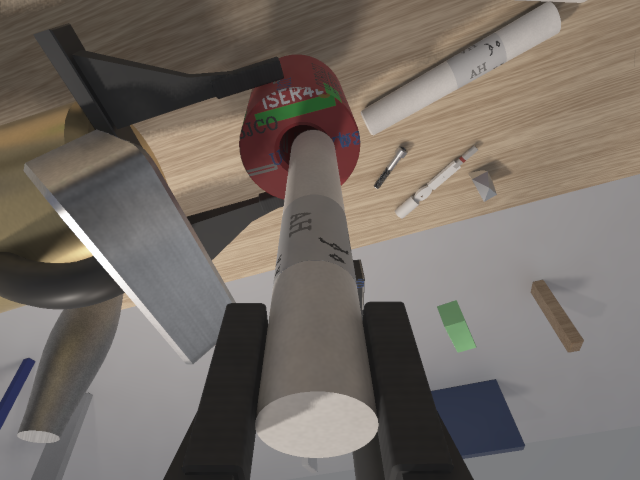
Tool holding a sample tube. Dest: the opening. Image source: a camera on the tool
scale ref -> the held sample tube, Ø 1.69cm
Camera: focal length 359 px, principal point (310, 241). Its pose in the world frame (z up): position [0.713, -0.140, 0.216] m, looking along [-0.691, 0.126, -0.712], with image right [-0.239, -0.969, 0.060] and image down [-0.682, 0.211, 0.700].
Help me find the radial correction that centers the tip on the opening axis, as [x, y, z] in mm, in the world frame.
[0.9, 3.7, 0.0]
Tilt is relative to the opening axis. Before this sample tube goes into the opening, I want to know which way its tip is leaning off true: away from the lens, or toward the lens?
Away from the lens
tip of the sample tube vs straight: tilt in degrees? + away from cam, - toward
+5°
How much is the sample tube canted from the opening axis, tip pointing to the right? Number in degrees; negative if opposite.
2
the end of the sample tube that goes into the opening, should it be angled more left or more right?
left
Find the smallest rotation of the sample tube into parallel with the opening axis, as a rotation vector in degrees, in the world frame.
[2, -5, 0]
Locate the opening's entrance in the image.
(303, 150)
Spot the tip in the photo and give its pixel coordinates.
(313, 151)
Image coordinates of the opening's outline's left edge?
(279, 152)
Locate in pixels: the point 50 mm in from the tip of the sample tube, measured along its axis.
(313, 216)
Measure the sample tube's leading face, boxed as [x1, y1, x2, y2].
[293, 131, 332, 169]
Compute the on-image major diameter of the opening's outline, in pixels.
48 px
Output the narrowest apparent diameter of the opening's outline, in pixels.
45 px
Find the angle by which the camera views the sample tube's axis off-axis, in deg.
20 deg
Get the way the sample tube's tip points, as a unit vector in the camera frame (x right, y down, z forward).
[0.00, -0.56, 0.83]
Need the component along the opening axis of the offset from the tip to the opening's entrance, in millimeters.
1.2 mm
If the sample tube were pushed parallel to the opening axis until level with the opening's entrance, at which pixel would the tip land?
(312, 149)
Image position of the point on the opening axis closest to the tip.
(303, 151)
